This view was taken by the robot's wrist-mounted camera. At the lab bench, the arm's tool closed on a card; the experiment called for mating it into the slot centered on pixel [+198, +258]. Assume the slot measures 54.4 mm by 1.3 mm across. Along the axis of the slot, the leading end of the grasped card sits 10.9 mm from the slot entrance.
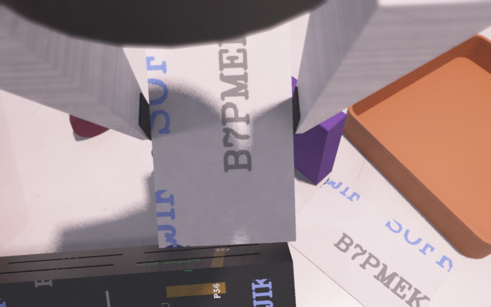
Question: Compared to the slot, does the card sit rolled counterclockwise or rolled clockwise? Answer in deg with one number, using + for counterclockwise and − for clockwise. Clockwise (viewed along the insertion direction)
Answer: +1.3

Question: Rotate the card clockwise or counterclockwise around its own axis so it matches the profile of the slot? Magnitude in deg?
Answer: 1.3° clockwise

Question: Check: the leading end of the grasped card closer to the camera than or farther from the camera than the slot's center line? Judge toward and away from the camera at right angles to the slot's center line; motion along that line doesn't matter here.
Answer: closer

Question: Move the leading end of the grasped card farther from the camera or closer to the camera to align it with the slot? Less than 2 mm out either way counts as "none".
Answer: farther

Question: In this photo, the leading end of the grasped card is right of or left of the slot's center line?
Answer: right

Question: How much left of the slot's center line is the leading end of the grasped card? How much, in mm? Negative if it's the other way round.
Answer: -12.7

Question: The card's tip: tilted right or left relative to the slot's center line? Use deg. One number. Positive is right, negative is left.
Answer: -2.2

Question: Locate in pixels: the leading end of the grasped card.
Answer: (227, 244)

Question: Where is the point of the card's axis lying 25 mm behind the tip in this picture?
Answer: (224, 181)

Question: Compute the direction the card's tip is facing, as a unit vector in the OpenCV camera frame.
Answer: [0.04, 0.99, 0.10]
